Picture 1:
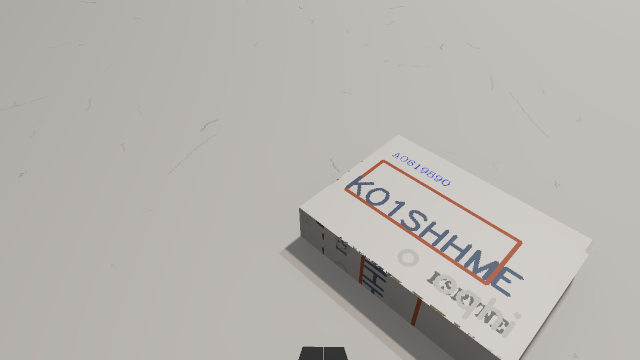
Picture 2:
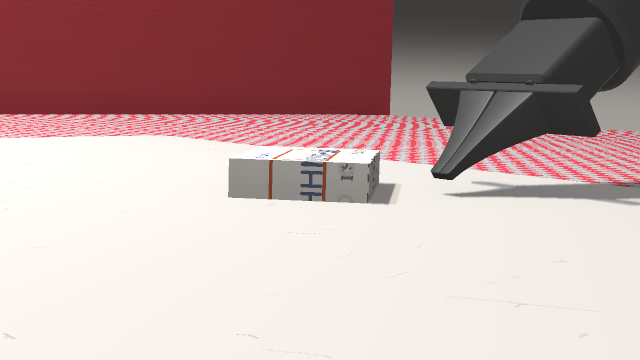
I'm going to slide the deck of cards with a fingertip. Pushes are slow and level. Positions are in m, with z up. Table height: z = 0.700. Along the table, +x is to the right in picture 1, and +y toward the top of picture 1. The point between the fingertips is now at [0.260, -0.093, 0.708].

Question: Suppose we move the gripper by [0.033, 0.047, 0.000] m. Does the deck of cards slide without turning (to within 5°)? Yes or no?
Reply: No

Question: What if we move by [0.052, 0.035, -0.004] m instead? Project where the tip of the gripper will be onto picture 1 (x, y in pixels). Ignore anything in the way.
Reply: [470, 259]

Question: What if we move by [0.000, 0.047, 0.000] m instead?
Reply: [322, 226]

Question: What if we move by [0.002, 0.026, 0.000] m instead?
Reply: [327, 275]
